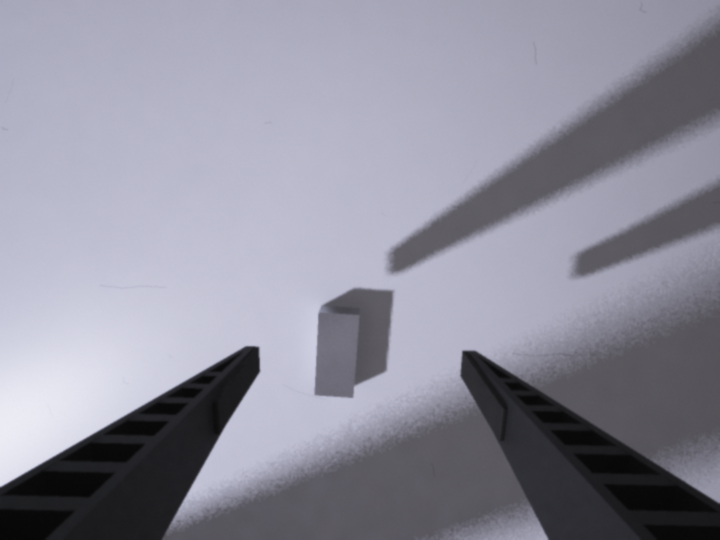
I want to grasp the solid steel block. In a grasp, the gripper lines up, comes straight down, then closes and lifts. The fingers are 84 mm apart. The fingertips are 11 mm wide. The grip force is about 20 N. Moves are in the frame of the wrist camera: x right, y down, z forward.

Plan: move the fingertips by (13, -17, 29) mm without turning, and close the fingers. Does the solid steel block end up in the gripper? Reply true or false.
false

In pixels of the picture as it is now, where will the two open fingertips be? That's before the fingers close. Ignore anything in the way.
(304, 310) and (469, 313)

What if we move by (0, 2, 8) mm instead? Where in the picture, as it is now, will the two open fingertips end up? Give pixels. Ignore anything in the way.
(265, 358) and (455, 362)

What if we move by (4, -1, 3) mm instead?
(271, 353) and (468, 358)
